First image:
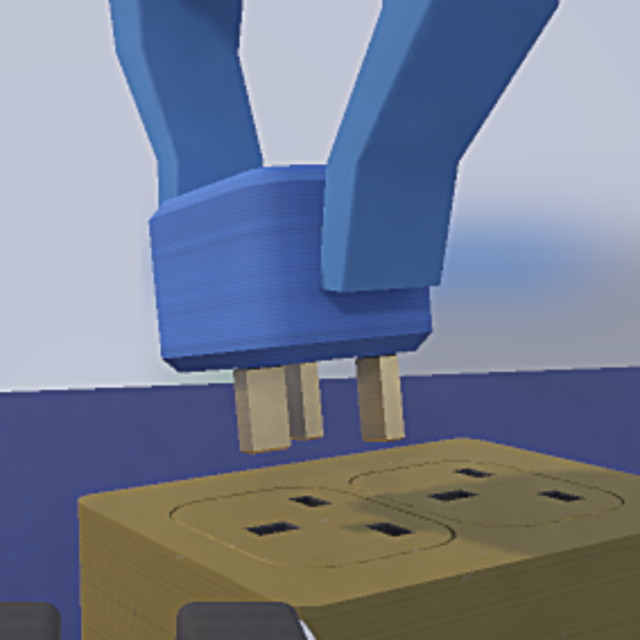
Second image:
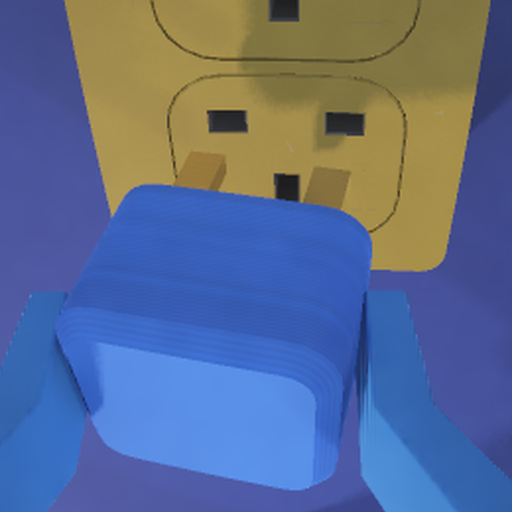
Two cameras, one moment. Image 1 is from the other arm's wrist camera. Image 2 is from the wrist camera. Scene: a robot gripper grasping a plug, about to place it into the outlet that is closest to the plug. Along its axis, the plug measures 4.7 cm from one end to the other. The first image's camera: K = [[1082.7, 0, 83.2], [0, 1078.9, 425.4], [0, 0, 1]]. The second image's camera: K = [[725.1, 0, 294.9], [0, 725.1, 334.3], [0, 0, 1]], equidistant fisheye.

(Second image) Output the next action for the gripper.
Swing the plug's tail end 9° right, pivoting on its tip. Move the plug 1.9 mm right. Then slide it straight in.
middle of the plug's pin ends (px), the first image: [300, 446]
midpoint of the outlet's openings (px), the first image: [306, 522]
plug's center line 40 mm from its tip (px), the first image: [280, 223]
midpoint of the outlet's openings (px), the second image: [286, 162]
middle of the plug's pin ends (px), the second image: [271, 208]
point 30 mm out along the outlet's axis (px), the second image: [275, 271]
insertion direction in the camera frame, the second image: [0.05, -0.77, 0.63]
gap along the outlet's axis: 13.8 mm
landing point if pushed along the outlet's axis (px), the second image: [276, 162]
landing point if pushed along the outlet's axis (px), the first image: [299, 519]
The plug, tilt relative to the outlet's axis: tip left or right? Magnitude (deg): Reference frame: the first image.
right, 6°
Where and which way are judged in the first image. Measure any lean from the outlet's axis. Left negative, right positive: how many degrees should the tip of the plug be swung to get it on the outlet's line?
-6°
